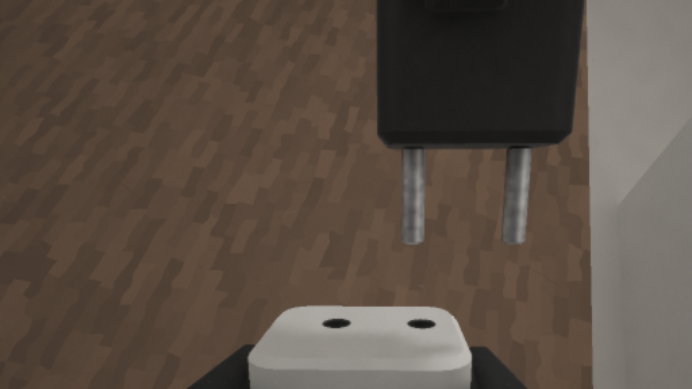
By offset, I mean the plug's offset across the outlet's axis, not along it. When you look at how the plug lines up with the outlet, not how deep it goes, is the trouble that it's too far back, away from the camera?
No

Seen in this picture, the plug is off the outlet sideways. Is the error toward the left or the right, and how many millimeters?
Toward the right, 16.8 mm
